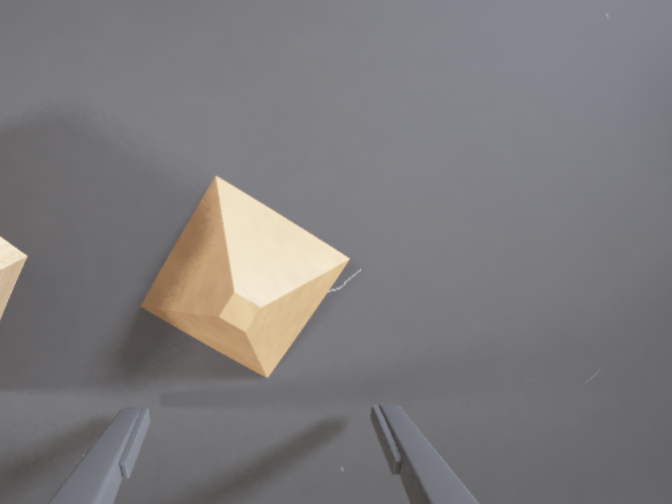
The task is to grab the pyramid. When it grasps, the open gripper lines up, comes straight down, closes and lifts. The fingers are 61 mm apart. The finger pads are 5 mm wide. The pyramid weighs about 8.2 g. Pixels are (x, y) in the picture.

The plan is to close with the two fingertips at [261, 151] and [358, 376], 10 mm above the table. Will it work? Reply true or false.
false
